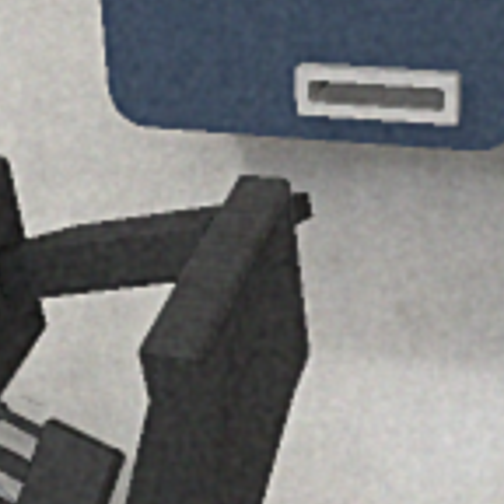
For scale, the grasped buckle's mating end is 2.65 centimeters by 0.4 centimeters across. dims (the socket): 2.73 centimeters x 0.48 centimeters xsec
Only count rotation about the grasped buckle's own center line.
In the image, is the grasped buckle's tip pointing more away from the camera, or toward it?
Away
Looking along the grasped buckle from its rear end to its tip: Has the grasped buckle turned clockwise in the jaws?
No
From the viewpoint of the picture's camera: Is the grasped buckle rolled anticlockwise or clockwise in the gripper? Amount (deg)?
12° anticlockwise
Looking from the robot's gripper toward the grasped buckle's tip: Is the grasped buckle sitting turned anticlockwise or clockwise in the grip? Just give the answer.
Anticlockwise
